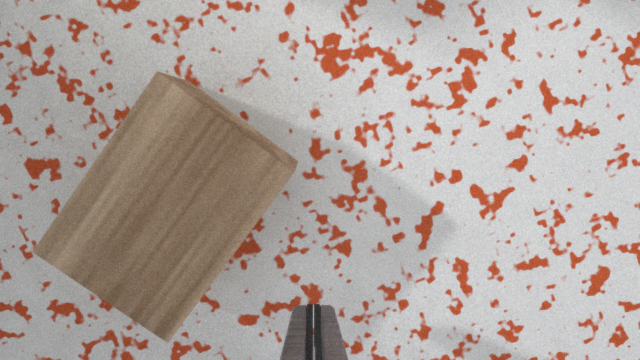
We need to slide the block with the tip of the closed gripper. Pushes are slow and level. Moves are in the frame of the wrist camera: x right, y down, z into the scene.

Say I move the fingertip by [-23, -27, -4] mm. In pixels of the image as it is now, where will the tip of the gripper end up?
[216, 201]

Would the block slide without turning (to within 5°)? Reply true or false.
false
